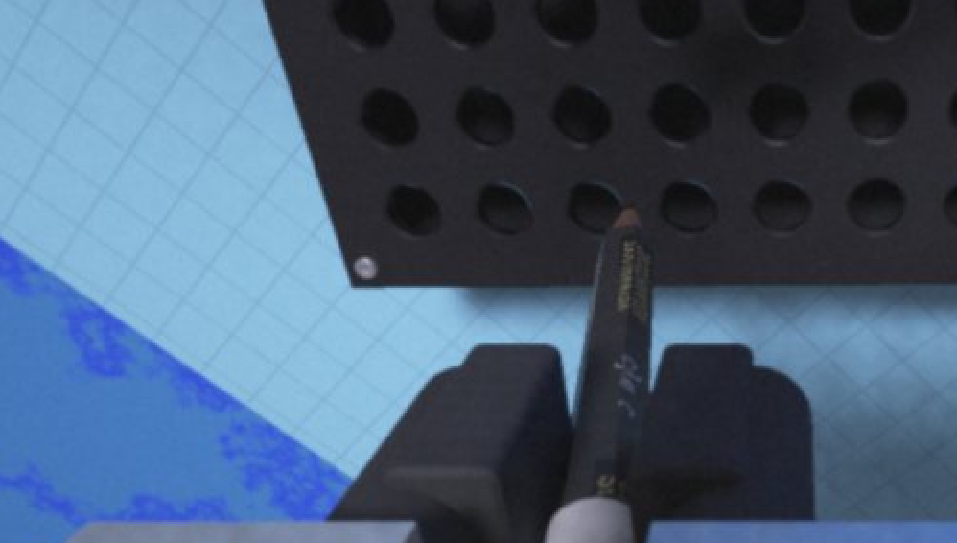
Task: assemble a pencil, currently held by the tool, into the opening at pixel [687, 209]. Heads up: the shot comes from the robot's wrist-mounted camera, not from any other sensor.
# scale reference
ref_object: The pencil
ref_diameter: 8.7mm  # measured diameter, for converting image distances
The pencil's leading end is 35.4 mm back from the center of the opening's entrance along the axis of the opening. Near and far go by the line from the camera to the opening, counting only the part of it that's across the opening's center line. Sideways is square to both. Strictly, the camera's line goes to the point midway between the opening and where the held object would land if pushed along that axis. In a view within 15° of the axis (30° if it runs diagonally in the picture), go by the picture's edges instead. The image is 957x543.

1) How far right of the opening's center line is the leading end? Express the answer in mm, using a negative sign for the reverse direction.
-10

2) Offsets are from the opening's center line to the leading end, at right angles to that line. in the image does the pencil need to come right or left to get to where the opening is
right

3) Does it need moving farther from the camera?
Yes.

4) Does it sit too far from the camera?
No.

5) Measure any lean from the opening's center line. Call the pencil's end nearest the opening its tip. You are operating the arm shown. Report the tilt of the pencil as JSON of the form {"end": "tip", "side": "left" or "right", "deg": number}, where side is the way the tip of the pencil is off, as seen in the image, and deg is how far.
{"end": "tip", "side": "left", "deg": 9.4}

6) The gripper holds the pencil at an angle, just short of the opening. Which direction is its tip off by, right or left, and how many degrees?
Left, 9.4 degrees
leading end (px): (631, 206)
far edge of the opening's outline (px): (675, 231)
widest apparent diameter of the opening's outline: 55 px
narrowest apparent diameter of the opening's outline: 50 px
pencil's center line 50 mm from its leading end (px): (615, 358)
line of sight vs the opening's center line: 23.1 deg
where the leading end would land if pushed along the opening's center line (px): (668, 146)
